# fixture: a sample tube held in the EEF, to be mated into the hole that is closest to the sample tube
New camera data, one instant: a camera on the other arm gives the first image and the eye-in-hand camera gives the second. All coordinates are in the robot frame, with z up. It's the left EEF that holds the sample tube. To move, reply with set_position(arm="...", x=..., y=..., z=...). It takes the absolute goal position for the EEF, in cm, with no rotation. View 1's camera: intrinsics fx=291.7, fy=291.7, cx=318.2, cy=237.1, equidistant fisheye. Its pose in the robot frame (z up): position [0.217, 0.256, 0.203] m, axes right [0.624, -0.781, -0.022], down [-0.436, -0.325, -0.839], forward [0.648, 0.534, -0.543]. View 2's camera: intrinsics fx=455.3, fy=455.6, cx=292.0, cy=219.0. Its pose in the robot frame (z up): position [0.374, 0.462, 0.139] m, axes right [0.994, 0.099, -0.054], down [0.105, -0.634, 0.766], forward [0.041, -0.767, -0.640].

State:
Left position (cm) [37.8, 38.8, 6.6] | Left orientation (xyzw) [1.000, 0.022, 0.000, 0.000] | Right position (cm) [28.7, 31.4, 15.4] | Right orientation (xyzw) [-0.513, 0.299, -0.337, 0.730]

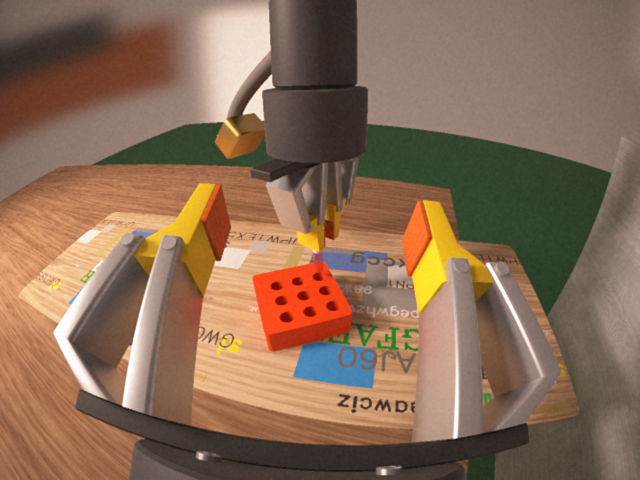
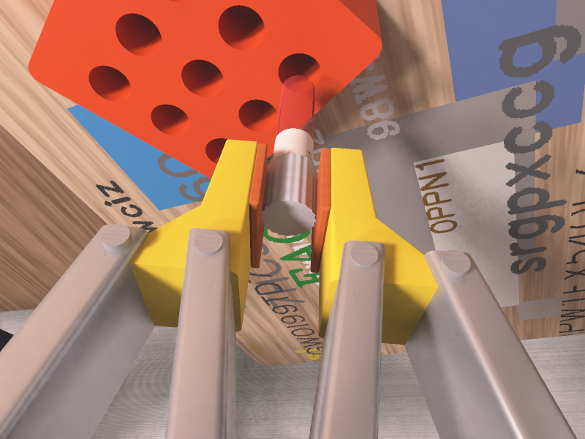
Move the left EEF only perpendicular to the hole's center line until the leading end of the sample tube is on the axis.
set_position(arm="left", x=37.8, y=38.8, z=6.6)
